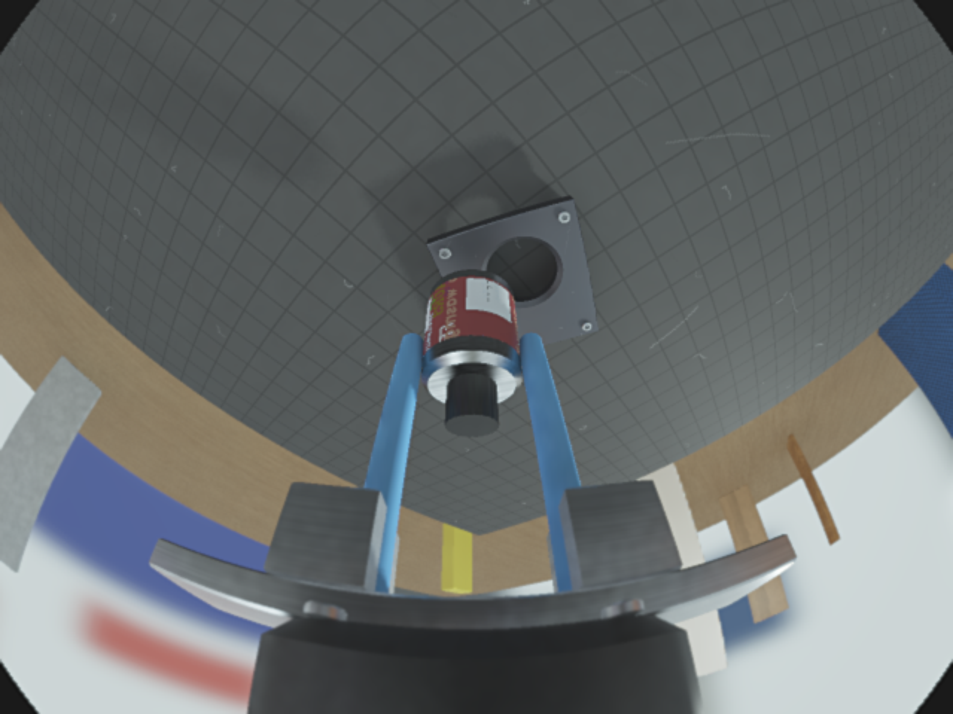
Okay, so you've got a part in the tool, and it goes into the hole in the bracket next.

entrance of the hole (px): (522, 274)
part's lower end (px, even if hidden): (471, 297)
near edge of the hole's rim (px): (519, 241)
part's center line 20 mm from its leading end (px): (471, 344)
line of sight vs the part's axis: 44°
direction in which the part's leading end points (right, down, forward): [-0.01, -0.81, 0.59]
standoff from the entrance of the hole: 2.33 cm
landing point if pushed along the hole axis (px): (471, 266)
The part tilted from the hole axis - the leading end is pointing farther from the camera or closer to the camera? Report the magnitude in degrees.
12° closer
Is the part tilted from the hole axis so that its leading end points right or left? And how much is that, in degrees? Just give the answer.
2° right
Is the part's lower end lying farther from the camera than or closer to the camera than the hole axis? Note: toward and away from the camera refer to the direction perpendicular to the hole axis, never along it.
closer
